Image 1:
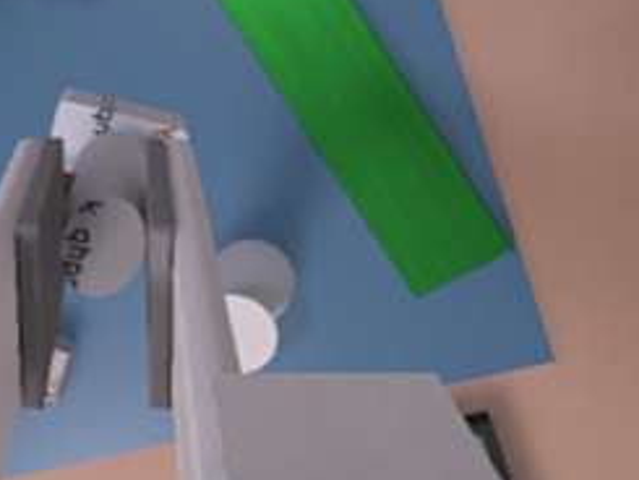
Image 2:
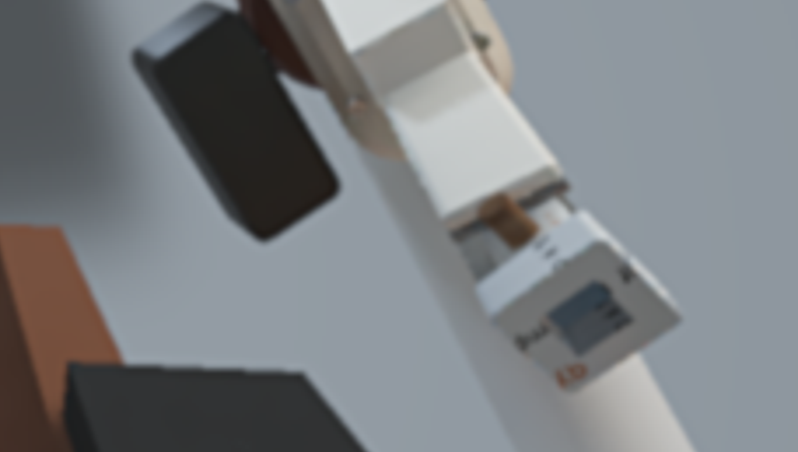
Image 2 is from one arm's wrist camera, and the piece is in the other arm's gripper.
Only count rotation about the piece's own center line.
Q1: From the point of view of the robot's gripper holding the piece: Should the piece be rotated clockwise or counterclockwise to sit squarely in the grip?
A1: counterclockwise
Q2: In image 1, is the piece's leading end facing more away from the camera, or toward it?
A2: away
